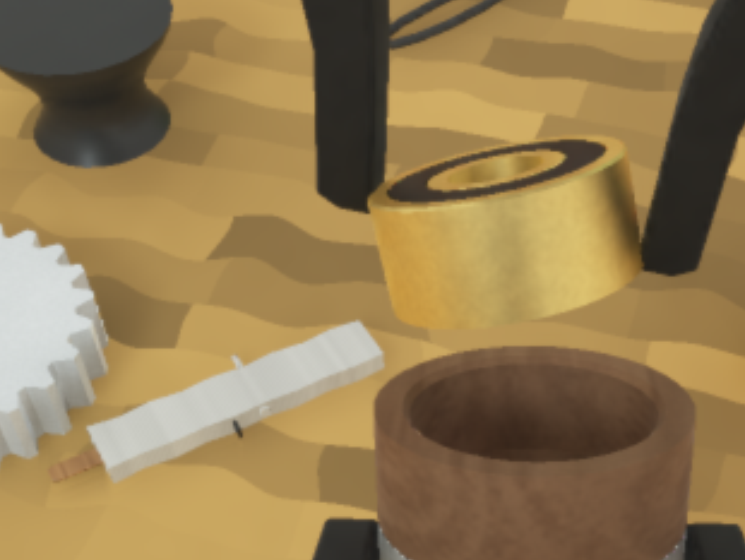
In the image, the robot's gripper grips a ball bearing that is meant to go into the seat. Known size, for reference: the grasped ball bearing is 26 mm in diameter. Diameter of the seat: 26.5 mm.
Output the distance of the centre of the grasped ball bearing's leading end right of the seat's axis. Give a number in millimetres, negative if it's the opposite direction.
-1.9

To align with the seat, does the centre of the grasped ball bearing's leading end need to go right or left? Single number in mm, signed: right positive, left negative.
1.9
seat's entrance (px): (533, 403)
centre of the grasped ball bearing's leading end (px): (517, 283)
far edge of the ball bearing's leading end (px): (519, 249)
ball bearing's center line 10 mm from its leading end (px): (498, 186)
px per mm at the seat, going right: 9.4
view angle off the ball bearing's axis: 74°
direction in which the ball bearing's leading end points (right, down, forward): [0.20, 0.89, 0.42]
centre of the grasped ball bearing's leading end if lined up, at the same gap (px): (536, 287)
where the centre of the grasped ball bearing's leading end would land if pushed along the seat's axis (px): (515, 398)
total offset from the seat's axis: 2.3 mm
